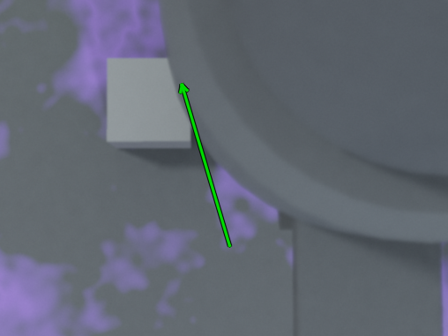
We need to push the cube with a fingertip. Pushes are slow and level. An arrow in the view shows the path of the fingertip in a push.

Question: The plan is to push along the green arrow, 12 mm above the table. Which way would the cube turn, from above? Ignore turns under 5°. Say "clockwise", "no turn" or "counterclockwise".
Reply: counterclockwise
